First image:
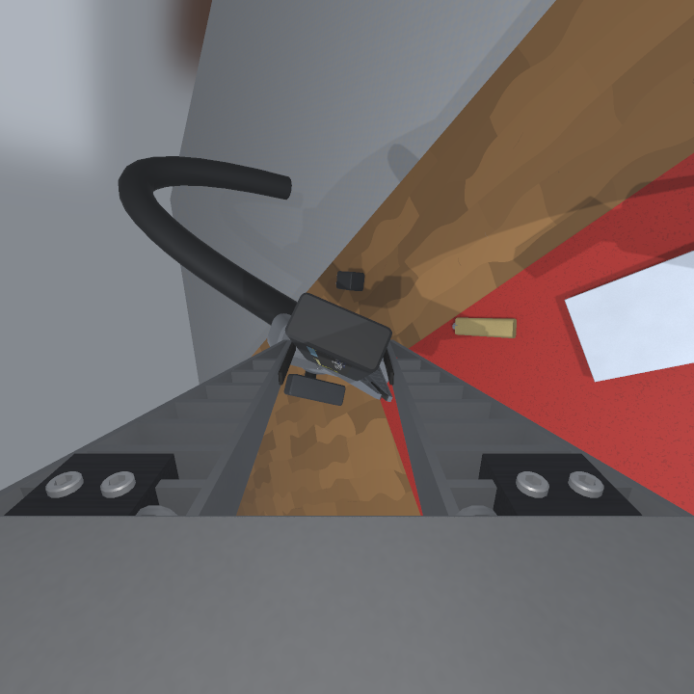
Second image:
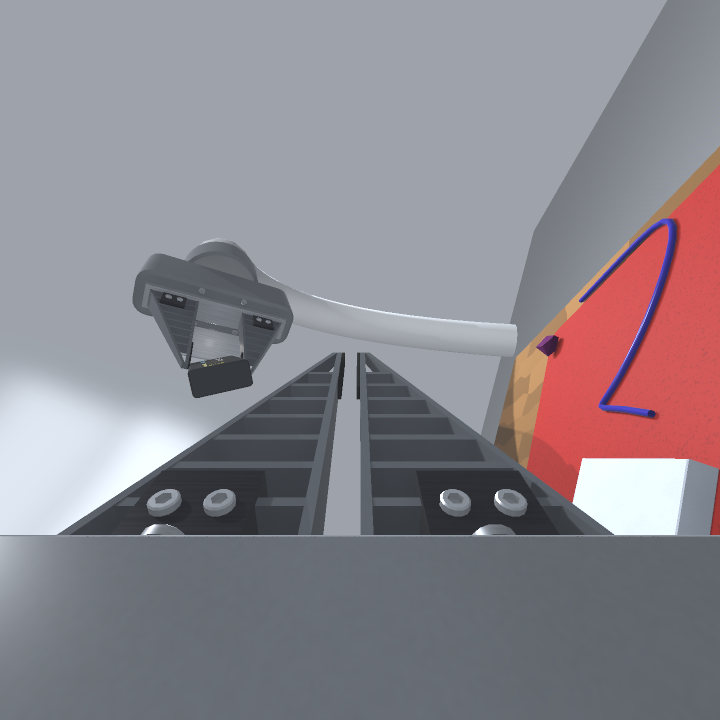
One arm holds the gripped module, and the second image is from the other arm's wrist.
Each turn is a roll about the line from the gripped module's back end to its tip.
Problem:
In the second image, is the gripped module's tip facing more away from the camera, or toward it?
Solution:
toward

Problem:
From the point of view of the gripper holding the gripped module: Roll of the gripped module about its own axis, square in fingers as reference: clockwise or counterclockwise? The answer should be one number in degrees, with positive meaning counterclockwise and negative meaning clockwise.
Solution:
-23

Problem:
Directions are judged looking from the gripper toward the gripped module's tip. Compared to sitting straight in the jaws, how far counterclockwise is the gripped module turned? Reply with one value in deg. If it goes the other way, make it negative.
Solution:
-23

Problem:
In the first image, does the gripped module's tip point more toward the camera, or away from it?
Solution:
away

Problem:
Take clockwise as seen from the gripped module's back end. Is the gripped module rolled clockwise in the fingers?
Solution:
yes
